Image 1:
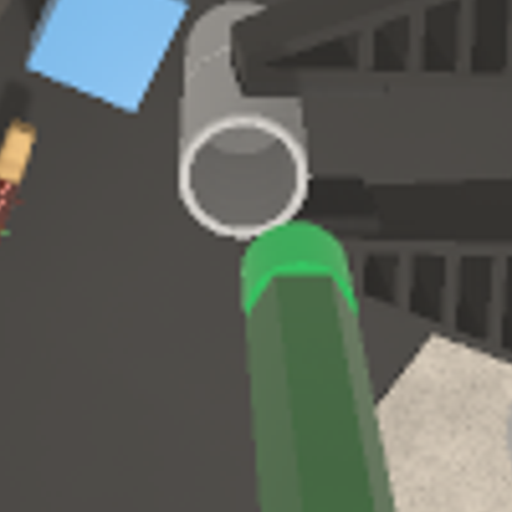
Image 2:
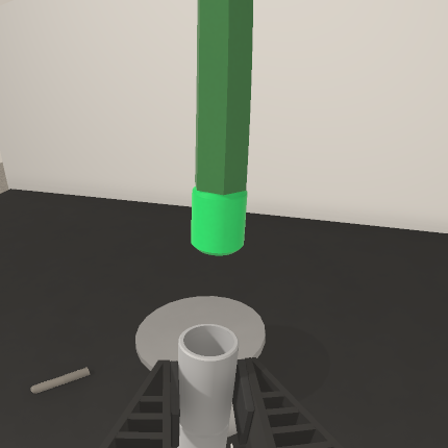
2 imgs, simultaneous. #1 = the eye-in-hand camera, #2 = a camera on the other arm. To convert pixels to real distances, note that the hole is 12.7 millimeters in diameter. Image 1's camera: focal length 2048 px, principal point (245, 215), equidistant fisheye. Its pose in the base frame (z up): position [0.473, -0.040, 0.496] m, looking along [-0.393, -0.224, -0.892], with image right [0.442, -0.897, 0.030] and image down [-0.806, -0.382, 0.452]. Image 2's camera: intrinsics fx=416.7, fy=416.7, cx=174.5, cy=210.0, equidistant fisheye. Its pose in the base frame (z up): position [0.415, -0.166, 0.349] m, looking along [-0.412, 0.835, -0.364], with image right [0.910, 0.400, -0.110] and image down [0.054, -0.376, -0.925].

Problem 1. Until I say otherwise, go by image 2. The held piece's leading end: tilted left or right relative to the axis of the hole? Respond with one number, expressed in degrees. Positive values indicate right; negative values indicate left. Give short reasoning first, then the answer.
Leading end at (217, 245)
30 mm back along its center line: (222, 98)
If it were straight, that would be at (222, 97)
The difference has a component of 0.1 px right
At about 5.4 px/mm, that's 0.1 / 5.4 = 0.0 mm
Its back end leans asin(0.0 / 30) = 0° that way
Answer: 0
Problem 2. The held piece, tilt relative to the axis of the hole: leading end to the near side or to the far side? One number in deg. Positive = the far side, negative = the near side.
1
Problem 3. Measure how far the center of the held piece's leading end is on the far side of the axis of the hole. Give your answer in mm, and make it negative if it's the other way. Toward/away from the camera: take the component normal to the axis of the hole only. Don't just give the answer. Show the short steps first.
Image 2: leading end at (217, 245), hole at (208, 340)
Image 1: leading end at (294, 268), hole at (243, 177)
Let g be the gap along the axis, d the offset away from image 2's camera, and s the offset to the right in image 2
s ≈ 0.7 mm
In image 2 it looks 19.4 mm out along the axis: 0.79 g + 0.61 d = 19.4
In image 1 it looks 4.9 mm across the axis (right is positive): -0.98 d + 0.18 s = 4.9
Solving: g = 28.3 mm, d = -4.9 mm
Answer: -4.9
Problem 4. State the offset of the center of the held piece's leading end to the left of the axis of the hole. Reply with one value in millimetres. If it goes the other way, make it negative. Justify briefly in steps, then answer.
Leading end at (217, 245), hole at (208, 340)
Gap along the axis ≈ 28.3 mm
Pushed straight in, it lands at (210, 352)
Its miss has a component of 2.7 px right
Scale that way ≈ 4.11 px/mm
Offset = 2.7 / 4.11 = 0.7 mm
Answer: -0.7
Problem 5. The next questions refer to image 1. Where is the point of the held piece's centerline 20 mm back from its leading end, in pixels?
(305, 347)
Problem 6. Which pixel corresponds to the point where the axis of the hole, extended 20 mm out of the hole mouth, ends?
(245, 239)
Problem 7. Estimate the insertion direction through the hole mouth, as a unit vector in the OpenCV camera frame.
[-0.01, -0.35, 0.94]
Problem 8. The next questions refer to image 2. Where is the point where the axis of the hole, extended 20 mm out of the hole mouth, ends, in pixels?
(212, 270)
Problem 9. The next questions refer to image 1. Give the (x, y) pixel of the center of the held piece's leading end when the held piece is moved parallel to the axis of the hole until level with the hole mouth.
(286, 177)
